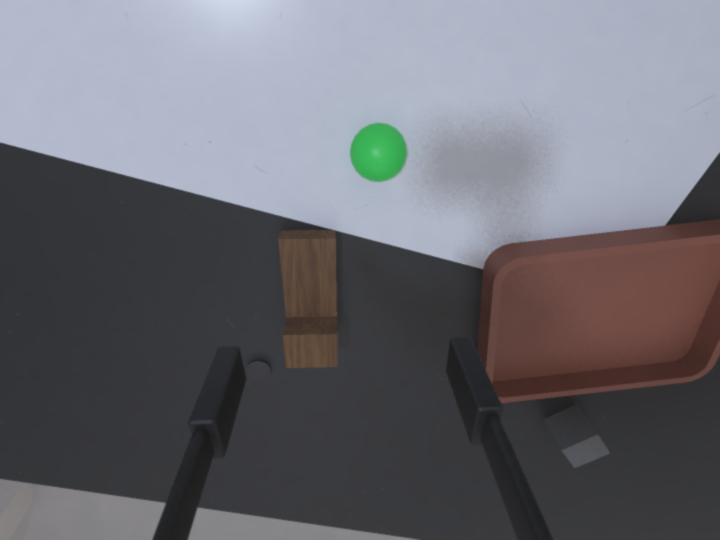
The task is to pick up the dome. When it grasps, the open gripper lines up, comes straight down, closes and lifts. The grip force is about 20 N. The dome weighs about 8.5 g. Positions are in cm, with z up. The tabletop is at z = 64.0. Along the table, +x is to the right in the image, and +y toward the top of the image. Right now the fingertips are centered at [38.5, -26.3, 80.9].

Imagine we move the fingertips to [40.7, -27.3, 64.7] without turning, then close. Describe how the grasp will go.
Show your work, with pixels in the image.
Open fingertips: [328, 205] and [419, 203]
Their height above the table: 0.7 cm
Way in: clear.
Between the pads: nothing. They close 1.0 cm to the side of it.
Answer: The fingers miss it, and close on air.
